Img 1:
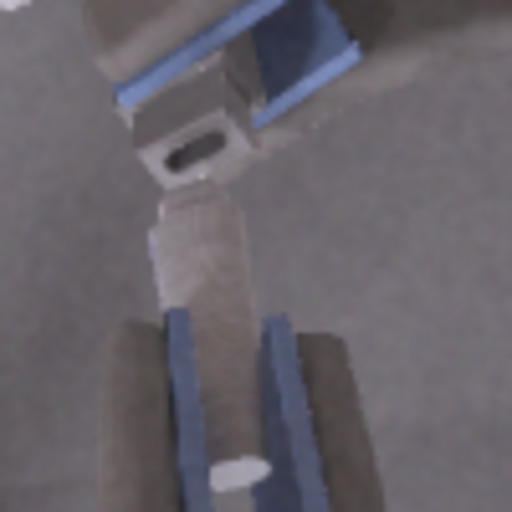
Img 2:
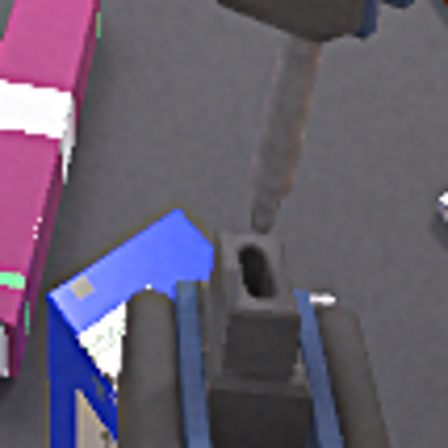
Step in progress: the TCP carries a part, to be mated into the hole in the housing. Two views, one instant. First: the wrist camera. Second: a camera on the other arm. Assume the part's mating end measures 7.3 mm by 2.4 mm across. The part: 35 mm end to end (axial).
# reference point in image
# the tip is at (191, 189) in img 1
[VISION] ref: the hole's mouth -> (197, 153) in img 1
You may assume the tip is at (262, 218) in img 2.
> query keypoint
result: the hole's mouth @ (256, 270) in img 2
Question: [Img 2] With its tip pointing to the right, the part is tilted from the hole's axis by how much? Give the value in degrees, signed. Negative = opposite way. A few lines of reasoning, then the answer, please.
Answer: Tip at (262, 218)
10 mm back along its center line: (282, 129)
If it were straight, that would be at (273, 125)
The difference has a component of 9.8 px to the right
At about 10.71 px/mm, that's 9.8 / 10.71 = 0.9 mm
Its rear end leans asin(0.9 / 10) = 5° that way, so its tip points to the left
Answer: -5
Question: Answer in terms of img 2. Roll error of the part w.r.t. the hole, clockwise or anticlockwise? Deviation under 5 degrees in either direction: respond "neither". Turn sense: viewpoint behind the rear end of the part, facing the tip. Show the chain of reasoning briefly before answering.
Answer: Across its tip, its midline runs from (253, 215) to (271, 221)
Matched to the hole, that would run from (253, 216) to (271, 219)
So it's rolled about 15° clockwise
Answer: clockwise
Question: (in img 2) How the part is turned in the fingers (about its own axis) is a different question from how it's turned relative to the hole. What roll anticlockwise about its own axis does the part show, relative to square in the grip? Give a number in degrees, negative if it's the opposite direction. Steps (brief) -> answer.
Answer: Across its tip, its midline runs from (253, 215) to (271, 221)
Square in the fingers, that would run from (254, 213) to (270, 222)
So it's rolled about 23° anticlockwise
Answer: 23
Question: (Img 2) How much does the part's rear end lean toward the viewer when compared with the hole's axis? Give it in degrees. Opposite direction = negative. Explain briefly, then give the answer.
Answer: If it were straight, the part would be seen about 56° from end-on
It's seen about 55° from end-on
Its rear end leans 56 - 55 = 1° toward the viewer, so its tip points away from the viewer
Answer: 1
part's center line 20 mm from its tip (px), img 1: (212, 334)
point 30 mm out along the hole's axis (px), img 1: (232, 396)
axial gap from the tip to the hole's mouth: 4.9 mm
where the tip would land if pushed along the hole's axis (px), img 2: (257, 262)
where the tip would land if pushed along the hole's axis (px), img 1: (186, 156)
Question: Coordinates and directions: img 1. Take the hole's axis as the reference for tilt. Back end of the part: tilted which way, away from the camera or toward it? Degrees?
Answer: Toward the camera, 5°
